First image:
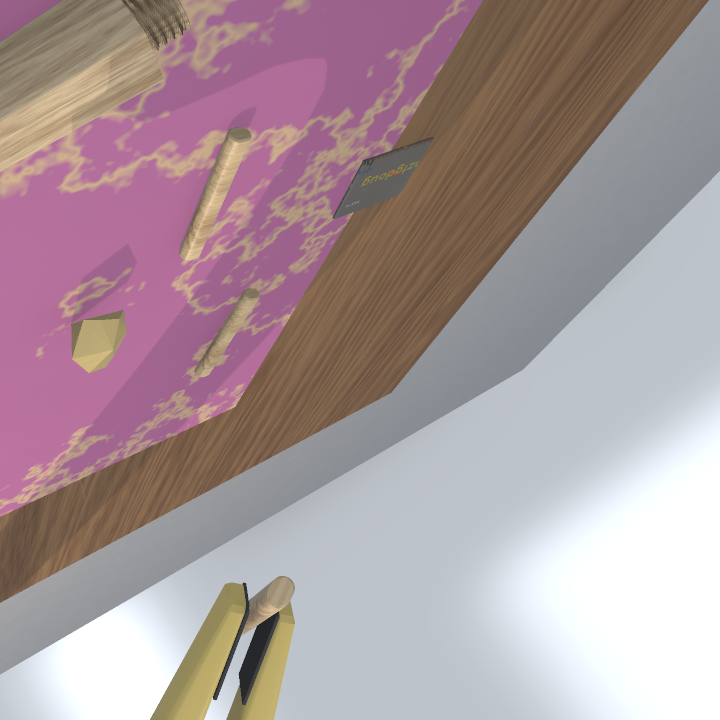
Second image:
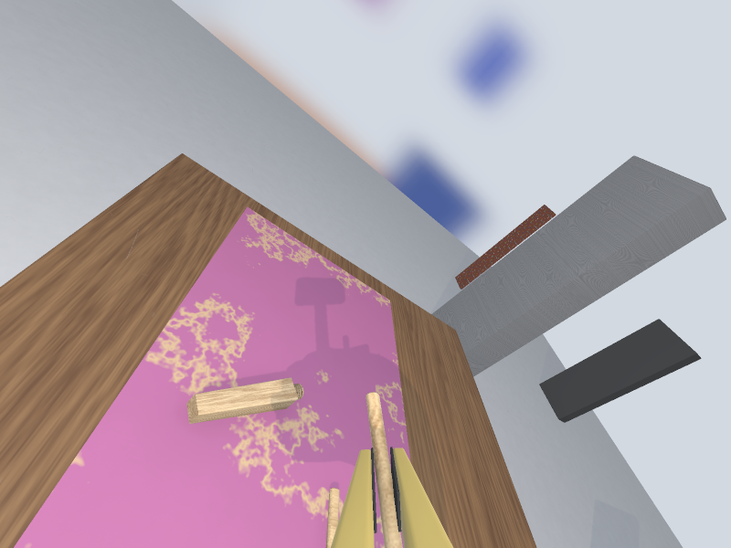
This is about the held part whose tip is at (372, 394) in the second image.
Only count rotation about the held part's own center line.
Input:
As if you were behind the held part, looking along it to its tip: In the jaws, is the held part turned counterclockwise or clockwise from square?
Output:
Counterclockwise
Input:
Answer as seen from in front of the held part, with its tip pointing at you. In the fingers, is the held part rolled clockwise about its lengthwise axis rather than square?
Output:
Yes
